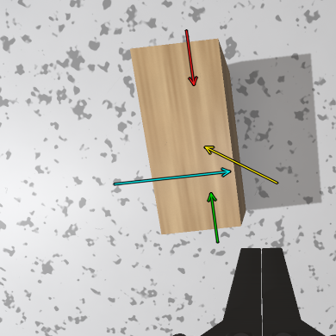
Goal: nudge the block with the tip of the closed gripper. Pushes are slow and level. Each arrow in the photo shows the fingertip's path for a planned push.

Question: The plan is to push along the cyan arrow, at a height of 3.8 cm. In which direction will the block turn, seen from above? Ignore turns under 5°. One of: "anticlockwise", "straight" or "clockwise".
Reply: anticlockwise
